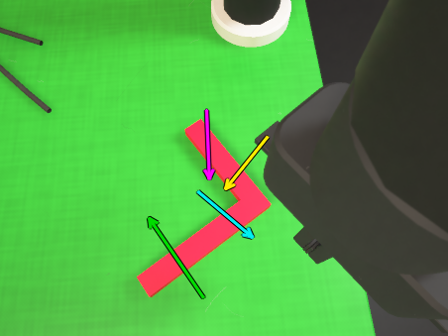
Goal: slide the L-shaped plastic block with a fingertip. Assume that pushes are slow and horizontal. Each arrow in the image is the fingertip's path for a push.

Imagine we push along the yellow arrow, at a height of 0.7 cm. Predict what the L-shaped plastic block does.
It slides along with almost no turn.

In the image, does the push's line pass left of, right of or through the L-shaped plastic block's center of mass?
Through it

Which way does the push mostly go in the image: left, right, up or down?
down

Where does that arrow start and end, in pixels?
From [267, 137] to [225, 188]
